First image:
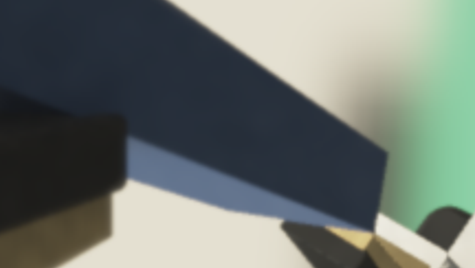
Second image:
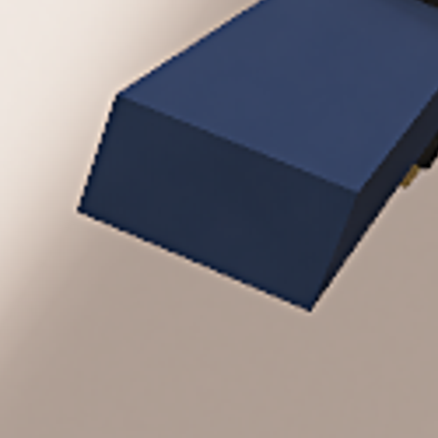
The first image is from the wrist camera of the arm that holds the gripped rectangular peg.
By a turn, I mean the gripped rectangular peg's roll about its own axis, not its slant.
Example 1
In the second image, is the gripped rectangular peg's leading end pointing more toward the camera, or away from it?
Toward
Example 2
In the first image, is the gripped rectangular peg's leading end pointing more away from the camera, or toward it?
Away
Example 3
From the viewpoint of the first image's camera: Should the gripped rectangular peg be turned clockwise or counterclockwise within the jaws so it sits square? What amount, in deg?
Counterclockwise, 6°
